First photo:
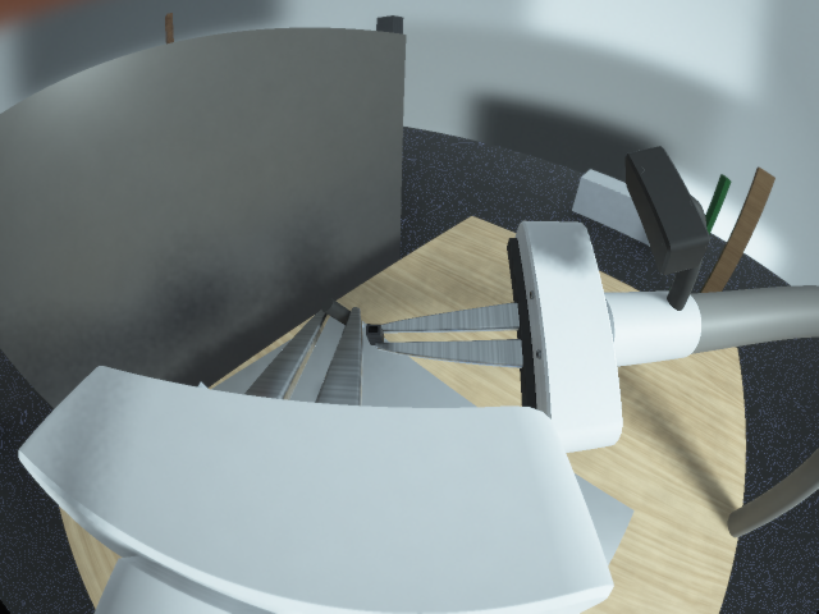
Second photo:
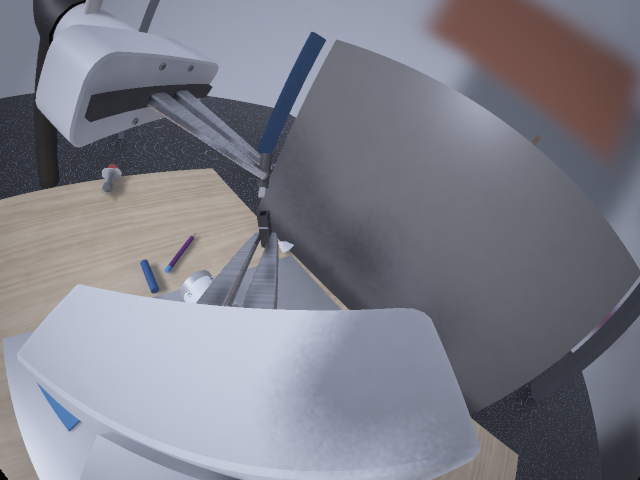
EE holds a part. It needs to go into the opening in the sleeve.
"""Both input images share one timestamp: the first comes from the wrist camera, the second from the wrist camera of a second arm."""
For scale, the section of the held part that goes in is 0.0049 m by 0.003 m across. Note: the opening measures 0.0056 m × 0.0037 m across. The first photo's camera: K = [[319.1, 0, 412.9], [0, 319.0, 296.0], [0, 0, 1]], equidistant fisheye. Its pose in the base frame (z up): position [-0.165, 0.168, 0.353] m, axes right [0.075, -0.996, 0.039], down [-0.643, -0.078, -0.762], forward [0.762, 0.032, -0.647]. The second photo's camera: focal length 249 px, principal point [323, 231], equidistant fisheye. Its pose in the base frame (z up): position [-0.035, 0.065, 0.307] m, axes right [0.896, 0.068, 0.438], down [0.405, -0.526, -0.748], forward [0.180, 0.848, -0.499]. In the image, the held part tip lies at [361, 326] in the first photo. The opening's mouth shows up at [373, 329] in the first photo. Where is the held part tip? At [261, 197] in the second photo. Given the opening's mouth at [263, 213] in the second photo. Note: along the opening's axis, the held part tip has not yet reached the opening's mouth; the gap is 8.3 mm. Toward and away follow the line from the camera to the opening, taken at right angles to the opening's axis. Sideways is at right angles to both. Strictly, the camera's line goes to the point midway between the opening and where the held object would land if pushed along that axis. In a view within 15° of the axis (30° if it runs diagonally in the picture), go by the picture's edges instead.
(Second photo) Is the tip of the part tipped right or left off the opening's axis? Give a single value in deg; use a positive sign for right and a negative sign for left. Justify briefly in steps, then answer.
Tip at [261, 197]
20 mm back along its center line: [265, 165]
If it were straight, that would be at [257, 166]
The difference has a component of 7.6 px right
At about 1.66 px/mm, that's 7.6 / 1.66 = 4.6 mm
Its back end leans asin(4.6 / 20) = 13° that way, so its tip points left
So: -13
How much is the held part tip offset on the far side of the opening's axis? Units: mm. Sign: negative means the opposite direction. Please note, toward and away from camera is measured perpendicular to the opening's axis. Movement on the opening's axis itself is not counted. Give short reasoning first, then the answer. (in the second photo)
The second photo: tip at [261, 197], opening at [263, 213]
The first photo: tip at [361, 326], opening at [373, 329]
Let g be the gap along the axis, d the offset away from the second photo's camera, and s the offset to the right in the second photo
s ≈ 0.0 mm
In the second photo it looks 9.8 mm out along the axis: 0.89 g + 0.45 d = 9.8
In the first photo it looks -5.4 mm across the axis (right is positive): -0.99 d + 0.13 s = -5.4
Solving: g = 8.3 mm, d = 5.5 mm
So: +5.5
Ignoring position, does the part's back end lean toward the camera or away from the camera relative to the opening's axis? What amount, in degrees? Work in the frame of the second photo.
Away, 27°
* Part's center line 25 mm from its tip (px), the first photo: [329, 306]
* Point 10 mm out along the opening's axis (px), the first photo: [371, 323]
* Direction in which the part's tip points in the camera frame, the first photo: [0.48, 0.45, 0.75]
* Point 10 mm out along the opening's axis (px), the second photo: [261, 198]
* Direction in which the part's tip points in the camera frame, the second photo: [-0.10, 0.99, 0.04]
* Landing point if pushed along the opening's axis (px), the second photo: [262, 209]
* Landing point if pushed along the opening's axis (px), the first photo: [363, 331]
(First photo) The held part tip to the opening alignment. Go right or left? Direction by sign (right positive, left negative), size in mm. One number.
+5.4
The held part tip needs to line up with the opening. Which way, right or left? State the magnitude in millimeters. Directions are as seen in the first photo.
Right, 5.4 mm
